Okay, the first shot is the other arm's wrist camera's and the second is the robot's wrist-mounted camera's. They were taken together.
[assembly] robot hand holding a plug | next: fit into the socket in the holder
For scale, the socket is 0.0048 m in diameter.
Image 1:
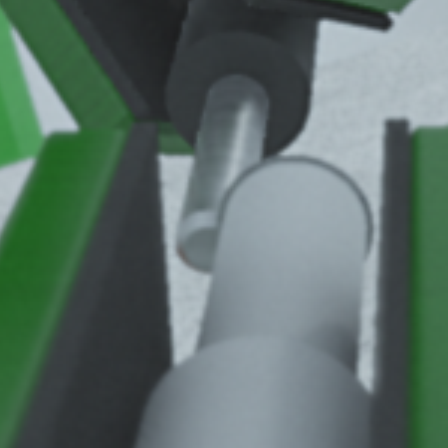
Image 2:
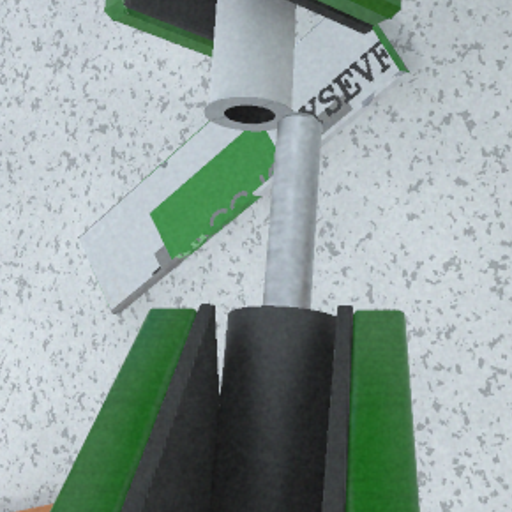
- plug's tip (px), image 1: (208, 249)
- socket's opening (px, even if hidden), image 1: (295, 227)
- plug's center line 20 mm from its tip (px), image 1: (241, 85)
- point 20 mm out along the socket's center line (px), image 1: (316, 76)
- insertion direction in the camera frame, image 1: [-0.07, 0.25, -0.97]
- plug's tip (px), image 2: (300, 118)
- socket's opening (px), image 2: (249, 114)
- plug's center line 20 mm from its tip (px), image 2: (284, 344)
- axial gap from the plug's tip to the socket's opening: 1.2 mm
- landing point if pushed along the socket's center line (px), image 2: (300, 106)
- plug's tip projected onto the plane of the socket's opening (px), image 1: (206, 260)

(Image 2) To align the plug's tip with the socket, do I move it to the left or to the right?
left

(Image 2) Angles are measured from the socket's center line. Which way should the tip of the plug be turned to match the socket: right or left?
Left

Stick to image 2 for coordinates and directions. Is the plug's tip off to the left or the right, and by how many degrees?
The right, 2°

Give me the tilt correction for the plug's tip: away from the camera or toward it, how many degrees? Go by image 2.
Toward the camera, 2°

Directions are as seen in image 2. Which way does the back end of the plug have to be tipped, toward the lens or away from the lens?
Away from the lens

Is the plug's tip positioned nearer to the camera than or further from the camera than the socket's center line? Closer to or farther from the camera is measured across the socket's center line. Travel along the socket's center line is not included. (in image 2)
nearer

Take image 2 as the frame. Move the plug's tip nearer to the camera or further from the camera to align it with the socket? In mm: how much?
2.6 mm further

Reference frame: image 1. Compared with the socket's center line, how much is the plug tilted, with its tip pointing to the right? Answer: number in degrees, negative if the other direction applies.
1

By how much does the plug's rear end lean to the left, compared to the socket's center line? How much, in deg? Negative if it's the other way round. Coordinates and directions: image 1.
1
